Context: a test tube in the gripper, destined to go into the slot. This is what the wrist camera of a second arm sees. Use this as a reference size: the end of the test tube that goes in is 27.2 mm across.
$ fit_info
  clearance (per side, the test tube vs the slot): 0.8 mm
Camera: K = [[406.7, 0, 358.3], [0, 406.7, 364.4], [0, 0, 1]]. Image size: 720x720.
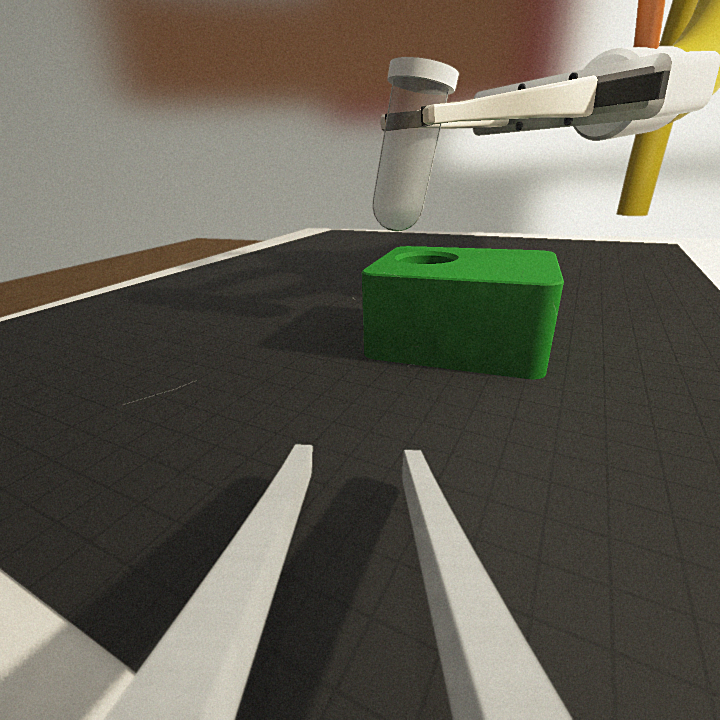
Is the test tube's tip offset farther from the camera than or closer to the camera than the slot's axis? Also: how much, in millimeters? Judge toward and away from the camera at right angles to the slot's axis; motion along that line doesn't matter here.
Hard to tell from this view: somewhere between 6.0 mm farther and 17.0 mm farther. A closer look or another angle would help.
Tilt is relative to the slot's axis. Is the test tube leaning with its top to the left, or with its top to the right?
Top to the right
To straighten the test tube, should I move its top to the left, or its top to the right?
Top to the left
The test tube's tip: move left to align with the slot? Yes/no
no
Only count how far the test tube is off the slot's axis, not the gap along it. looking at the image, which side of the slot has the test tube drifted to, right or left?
left
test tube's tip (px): (392, 230)
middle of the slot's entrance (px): (426, 257)
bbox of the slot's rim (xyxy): [398, 251, 454, 263]
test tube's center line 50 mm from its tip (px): (412, 126)
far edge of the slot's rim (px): (425, 251)
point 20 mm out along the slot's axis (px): (428, 216)
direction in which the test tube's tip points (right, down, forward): [-0.17, 0.90, 0.41]
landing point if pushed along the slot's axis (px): (392, 252)
